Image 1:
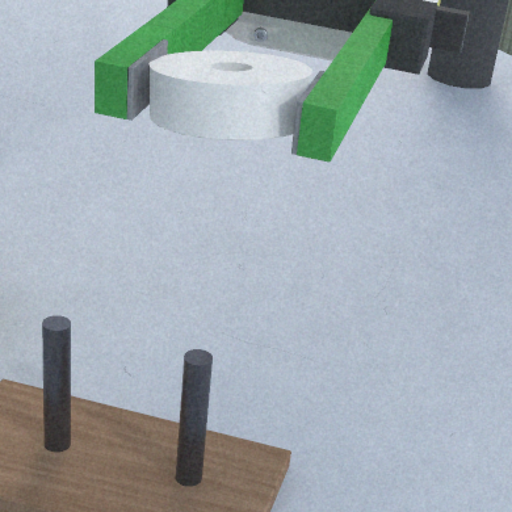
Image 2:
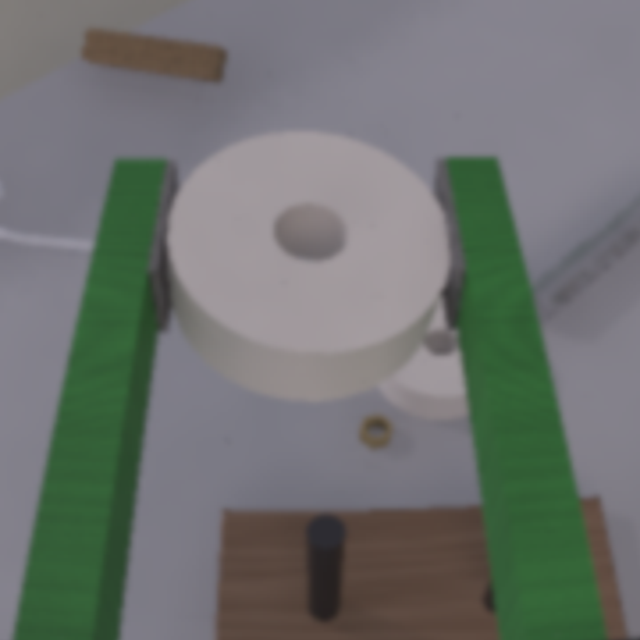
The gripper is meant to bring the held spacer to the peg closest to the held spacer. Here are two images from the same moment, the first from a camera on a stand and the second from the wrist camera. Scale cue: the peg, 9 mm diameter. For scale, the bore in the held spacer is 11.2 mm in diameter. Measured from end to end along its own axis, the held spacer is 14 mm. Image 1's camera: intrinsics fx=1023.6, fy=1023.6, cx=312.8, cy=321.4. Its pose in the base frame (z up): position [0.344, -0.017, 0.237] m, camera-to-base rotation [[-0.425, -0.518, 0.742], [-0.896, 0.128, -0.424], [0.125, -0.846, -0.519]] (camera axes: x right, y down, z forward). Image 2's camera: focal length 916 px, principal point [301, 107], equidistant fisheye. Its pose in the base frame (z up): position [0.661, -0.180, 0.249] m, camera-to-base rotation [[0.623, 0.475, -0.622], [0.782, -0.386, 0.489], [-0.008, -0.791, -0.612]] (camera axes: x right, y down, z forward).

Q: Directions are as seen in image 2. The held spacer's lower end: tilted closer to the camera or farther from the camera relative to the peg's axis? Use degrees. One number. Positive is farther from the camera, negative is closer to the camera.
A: 5.1
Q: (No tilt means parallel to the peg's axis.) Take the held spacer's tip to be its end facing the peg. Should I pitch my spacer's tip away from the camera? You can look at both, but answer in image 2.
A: No.
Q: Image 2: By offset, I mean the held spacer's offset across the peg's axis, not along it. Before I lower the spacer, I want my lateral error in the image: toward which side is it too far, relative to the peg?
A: The left.
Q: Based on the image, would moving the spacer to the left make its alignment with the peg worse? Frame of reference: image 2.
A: Yes
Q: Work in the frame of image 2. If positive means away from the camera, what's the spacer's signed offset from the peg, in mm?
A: +4.1 mm
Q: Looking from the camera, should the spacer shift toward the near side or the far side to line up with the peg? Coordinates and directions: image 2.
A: Near side
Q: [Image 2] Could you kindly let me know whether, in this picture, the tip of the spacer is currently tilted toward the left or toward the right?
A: The tip is tilted toward the left.
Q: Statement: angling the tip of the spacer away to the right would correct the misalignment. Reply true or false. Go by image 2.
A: true
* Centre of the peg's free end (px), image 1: [198, 357]
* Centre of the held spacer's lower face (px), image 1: [230, 119]
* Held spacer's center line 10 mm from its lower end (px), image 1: [230, 81]
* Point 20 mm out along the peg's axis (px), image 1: [202, 302]
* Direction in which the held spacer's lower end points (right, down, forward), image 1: [-0.06, 0.90, 0.43]
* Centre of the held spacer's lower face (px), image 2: [303, 286]
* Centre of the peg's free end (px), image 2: [326, 531]
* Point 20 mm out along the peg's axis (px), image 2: [327, 490]
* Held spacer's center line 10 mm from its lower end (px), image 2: [308, 247]
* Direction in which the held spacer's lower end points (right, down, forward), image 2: [-0.08, 0.73, 0.68]
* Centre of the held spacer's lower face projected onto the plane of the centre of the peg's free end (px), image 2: [305, 514]
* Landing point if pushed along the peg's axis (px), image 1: [208, 367]
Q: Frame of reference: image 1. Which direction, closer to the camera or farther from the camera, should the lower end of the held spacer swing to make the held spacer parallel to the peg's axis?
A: Farther
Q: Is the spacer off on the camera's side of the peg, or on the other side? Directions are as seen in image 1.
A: the camera's side
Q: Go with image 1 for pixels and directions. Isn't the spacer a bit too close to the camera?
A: Yes
